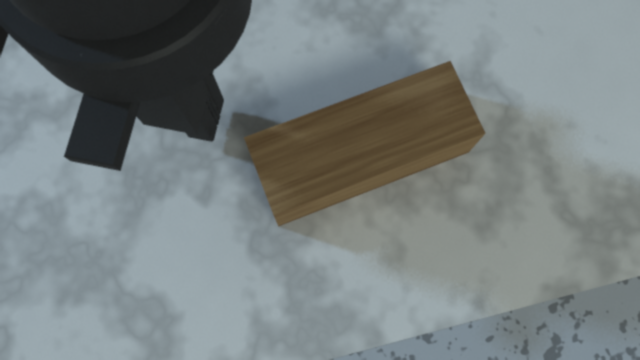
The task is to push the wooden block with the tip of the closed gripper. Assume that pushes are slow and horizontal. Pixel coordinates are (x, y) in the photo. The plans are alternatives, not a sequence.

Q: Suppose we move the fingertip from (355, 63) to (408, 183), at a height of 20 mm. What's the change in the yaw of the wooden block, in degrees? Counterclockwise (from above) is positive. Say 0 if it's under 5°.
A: -52

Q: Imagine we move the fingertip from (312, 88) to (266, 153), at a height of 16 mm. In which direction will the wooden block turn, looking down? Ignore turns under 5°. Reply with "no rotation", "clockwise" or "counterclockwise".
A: counterclockwise

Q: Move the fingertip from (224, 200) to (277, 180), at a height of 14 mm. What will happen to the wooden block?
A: It slides along with almost no turn.

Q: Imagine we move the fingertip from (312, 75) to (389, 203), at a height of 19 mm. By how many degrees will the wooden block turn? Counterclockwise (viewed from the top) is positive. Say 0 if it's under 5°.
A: 54

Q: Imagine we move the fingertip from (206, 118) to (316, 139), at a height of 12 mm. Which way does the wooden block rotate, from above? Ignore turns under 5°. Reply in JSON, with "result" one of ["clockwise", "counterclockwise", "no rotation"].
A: {"result": "counterclockwise"}

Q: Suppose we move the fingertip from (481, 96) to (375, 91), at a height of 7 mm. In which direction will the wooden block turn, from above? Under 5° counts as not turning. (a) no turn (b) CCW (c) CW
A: b

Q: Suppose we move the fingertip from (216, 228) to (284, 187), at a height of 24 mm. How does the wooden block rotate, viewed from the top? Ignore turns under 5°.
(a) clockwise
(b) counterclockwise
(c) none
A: c

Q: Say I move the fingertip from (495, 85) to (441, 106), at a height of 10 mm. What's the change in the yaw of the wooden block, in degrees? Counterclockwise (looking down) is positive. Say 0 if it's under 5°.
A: 0

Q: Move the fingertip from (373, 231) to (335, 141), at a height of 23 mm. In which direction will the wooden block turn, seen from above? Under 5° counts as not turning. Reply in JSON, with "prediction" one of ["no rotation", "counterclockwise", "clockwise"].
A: {"prediction": "clockwise"}

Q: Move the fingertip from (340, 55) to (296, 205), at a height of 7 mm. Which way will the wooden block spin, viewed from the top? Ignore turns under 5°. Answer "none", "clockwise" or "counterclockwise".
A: counterclockwise

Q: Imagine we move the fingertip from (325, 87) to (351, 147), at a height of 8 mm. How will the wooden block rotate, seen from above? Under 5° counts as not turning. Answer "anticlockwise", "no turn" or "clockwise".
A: anticlockwise
